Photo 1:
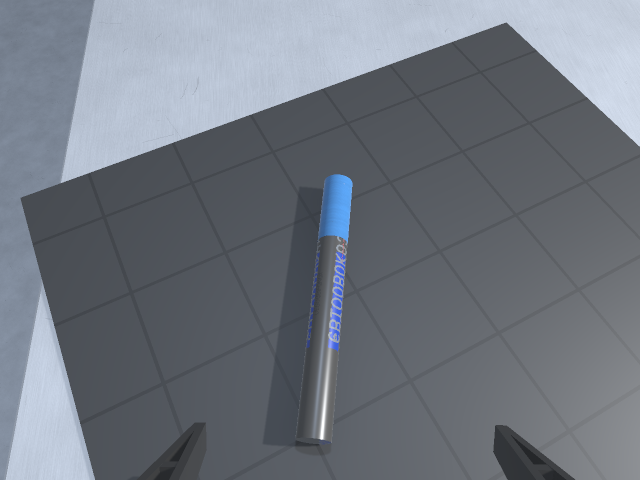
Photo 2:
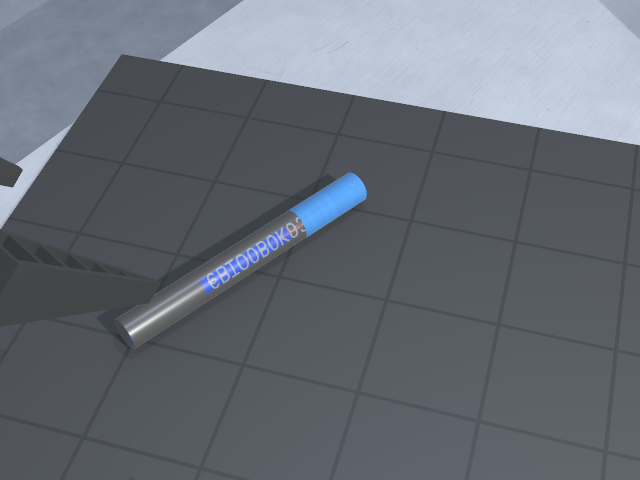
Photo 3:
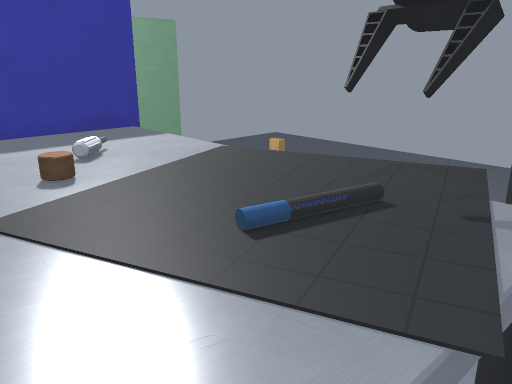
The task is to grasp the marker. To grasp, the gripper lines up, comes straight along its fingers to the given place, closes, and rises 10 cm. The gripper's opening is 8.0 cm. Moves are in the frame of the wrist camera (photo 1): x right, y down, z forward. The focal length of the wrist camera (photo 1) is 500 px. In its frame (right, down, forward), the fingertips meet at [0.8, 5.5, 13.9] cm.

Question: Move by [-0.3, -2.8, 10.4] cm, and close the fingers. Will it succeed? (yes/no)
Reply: no
